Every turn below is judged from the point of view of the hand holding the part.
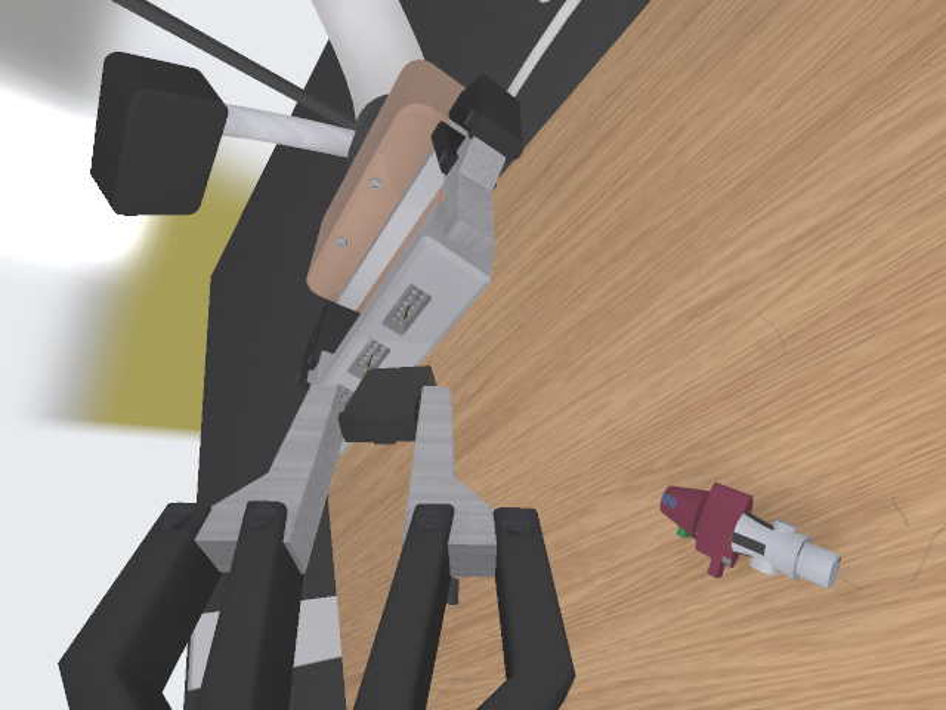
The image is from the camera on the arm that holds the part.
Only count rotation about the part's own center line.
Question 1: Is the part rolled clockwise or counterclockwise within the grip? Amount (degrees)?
Counterclockwise, 11°
